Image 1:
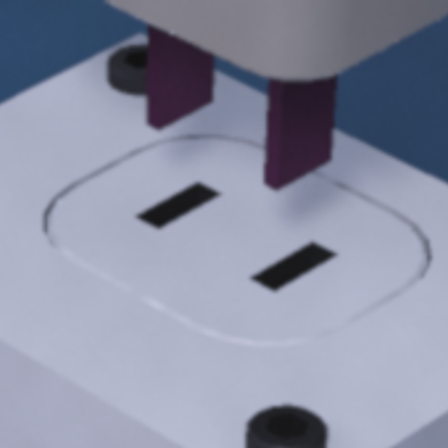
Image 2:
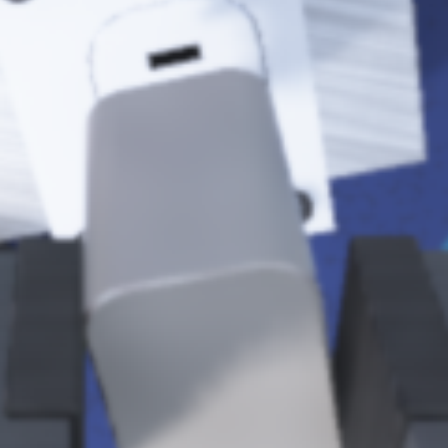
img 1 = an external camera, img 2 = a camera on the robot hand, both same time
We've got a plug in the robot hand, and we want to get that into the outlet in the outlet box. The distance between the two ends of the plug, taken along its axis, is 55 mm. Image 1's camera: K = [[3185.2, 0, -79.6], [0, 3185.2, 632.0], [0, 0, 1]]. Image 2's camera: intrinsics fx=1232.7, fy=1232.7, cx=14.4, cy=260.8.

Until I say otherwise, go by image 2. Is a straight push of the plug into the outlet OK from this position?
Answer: Yes. It's lined up and straight, so guide it straight in.
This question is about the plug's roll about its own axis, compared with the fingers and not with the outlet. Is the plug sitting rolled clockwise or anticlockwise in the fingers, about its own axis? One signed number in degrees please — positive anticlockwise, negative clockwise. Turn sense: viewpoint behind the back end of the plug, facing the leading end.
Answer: 12.5
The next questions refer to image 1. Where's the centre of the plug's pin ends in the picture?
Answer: [237, 146]
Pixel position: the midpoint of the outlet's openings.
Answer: [235, 235]
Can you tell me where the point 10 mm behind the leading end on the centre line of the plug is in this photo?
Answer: [242, 34]
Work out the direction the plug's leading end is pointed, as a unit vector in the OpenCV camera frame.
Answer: [0.03, 0.77, 0.64]
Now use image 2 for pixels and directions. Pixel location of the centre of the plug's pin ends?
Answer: [185, 124]
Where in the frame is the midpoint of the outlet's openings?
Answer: [182, 96]
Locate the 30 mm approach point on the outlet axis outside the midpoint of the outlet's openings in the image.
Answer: [196, 215]
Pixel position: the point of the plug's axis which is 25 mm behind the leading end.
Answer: [198, 229]
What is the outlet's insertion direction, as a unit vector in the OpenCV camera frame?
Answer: [0.05, -0.59, 0.80]
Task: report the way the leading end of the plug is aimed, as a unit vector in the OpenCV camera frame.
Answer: [0.05, -0.59, 0.81]
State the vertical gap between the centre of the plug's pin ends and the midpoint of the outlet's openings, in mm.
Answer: 8.3
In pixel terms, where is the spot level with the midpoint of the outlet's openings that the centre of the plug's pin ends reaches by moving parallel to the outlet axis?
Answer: [182, 95]
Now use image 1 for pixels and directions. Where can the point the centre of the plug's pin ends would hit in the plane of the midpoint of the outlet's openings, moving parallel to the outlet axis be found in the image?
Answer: [233, 234]
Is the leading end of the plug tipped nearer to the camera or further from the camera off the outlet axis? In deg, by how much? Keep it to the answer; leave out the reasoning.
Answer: 0.2° nearer
